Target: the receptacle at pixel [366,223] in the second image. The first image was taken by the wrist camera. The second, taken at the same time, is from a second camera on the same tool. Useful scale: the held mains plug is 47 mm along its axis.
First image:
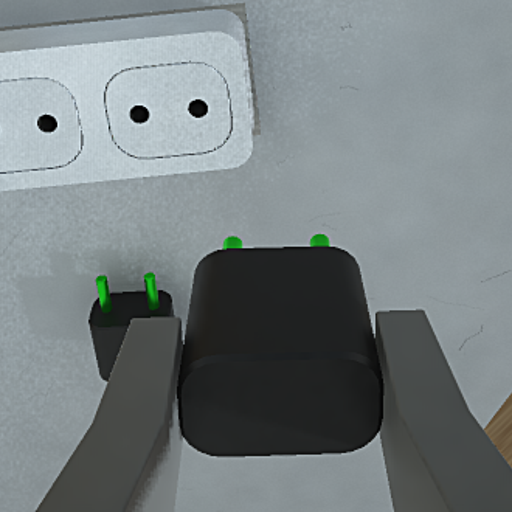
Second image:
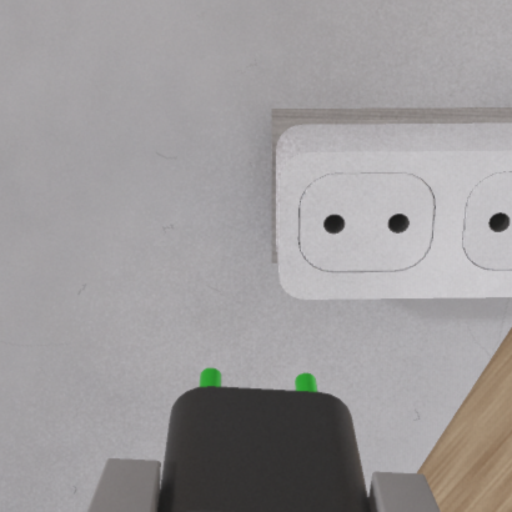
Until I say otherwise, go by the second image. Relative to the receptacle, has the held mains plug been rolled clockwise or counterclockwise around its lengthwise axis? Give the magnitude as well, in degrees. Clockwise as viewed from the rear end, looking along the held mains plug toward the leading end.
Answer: clockwise, 4.7 deg
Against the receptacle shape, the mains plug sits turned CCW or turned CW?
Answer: CW
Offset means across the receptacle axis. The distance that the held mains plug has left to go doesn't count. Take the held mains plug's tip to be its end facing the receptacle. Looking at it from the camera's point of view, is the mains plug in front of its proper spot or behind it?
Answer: front
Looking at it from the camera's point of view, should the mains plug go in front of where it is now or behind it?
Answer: behind
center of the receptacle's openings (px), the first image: (168, 111)
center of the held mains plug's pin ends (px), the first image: (276, 242)
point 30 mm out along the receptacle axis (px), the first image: (155, 153)
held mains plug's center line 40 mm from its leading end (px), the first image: (280, 377)
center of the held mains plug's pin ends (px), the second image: (258, 377)
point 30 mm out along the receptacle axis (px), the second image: (383, 271)
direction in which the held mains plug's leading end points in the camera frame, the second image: [-0.02, -0.36, 0.93]
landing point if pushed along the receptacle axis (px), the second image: (253, 219)
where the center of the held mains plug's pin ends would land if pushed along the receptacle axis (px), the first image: (272, 105)
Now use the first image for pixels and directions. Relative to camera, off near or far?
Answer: Near
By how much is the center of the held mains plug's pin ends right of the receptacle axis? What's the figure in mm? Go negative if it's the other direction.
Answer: 33
